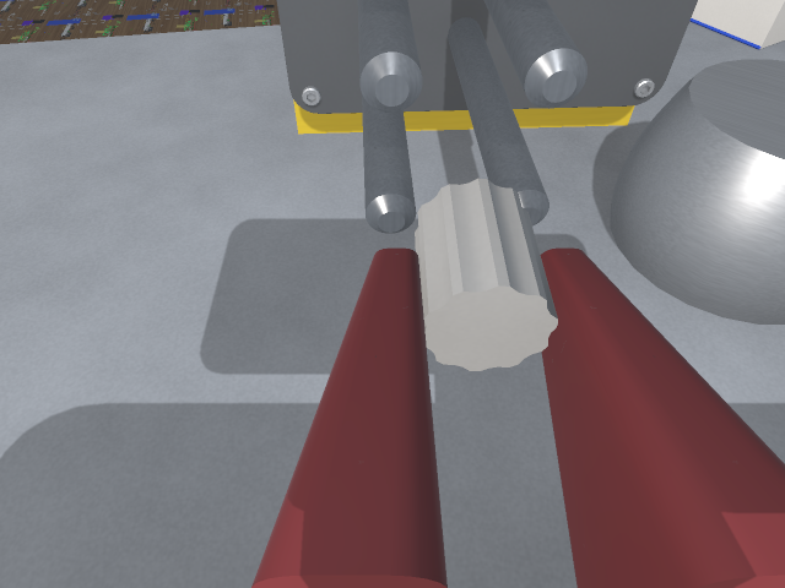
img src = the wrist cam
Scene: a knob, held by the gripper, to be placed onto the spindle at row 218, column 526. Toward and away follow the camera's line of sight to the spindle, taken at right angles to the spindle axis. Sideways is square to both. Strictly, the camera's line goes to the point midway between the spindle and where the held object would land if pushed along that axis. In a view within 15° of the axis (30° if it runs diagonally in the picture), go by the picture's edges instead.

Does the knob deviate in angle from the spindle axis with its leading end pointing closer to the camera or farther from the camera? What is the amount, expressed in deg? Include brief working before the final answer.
If it were straight, the knob would be seen about 42° from end-on
It's seen about 41° from end-on
Its back end leans 42 - 41 = 1° closer to the camera, so its leading end points farther from the camera
Answer: farther, 1°

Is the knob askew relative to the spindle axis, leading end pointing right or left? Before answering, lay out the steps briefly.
Leading end at (471, 225)
20 mm back along its center line: (486, 326)
If it were straight, that would be at (494, 327)
The difference has a component of 6.6 px left
At about 7.79 px/mm, that's 6.6 / 7.79 = 0.8 mm
Its back end leans asin(0.8 / 20) = 2° that way, so its leading end points right
Answer: right
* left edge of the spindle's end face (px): (513, 222)
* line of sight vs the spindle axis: 43°
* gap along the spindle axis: 1.0 mm
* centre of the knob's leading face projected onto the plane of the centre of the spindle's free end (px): (469, 221)
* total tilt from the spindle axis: 3°
